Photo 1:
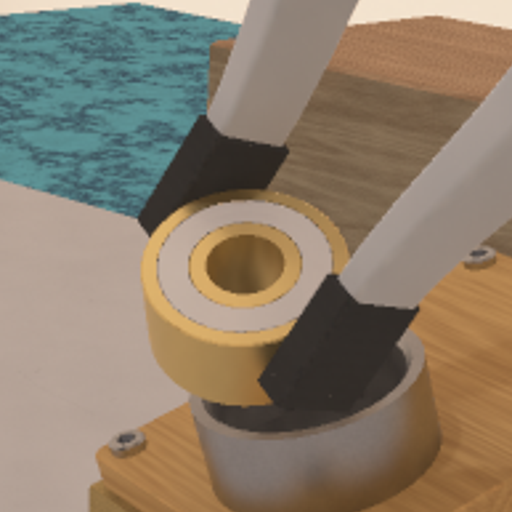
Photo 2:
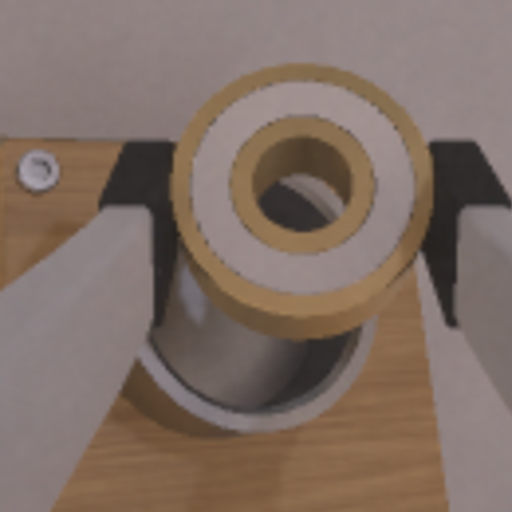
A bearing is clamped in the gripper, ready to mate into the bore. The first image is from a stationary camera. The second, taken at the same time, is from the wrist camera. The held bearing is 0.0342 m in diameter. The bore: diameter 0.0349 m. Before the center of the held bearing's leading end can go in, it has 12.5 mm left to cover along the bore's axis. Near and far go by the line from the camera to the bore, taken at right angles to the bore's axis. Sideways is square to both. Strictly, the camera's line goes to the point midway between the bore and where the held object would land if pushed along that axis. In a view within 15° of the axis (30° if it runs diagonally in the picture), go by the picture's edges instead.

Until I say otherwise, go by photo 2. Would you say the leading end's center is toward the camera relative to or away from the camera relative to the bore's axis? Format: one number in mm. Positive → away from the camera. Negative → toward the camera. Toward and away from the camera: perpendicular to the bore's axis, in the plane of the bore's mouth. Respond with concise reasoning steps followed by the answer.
Photo 2: leading end at (300, 218), bore at (255, 286)
Photo 1: leading end at (249, 325), bore at (306, 374)
Let g be the gap along the axis, d the offset away from photo 2's camera, and s the offset downward in photo 2
s ≈ -5.9 mm
In photo 2 it looks 9.5 mm out along the axis: 0.44 g + 0.9 d + 0.04 s = 9.5
In photo 1 it looks 10.3 mm out along the axis: 0.88 g + 0.3 d + 0.37 s = 10.3
Solving: g = 12.6 mm, d = 4.7 mm
Final answer: 4.7
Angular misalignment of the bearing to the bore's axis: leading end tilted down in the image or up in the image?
down
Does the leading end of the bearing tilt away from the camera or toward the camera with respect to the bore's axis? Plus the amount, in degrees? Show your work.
Leading end at (300, 218)
10 mm back along its center line: (301, 196)
If it were straight, that would be at (332, 201)
The difference has a component of 22.5 px toward the camera
At about 6.46 px/mm, that's 22.5 / 6.46 = 3.5 mm
Its rear end leans asin(3.5 / 10) = 20° that way, so its leading end points away from the camera
Final answer: 20° away
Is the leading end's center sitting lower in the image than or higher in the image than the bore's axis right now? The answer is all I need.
higher
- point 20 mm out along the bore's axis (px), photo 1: (281, 272)
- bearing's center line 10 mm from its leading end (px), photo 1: (246, 287)
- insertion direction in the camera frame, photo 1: [0.18, 0.86, 0.47]
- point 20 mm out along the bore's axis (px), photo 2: (316, 259)
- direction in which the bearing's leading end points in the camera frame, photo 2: [0.00, 0.37, 0.93]
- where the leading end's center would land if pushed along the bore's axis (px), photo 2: (263, 237)
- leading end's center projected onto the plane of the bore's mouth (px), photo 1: (265, 388)
